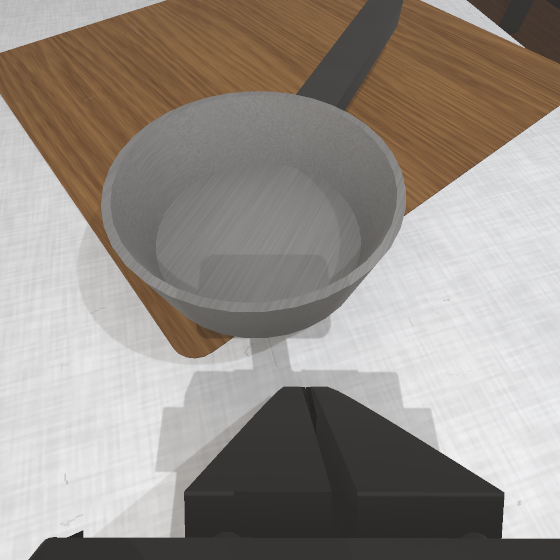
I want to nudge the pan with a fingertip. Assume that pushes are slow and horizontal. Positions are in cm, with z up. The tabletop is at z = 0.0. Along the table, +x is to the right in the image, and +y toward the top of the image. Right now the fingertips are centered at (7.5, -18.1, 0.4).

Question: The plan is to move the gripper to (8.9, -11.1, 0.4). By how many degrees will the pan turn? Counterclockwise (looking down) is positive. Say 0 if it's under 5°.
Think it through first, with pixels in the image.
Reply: The push goes from (305, 403) to (327, 251).
In the image, it goes mostly up.
The center of mass is at (270, 199). Projected to the push's height, it's at (270, 214).
The push's line passes right of the center of mass.
Pushing up, right of the center of mass, turns it counterclockwise.
Answer: 16

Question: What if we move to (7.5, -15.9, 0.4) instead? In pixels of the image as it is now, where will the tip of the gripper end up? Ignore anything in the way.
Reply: (303, 348)
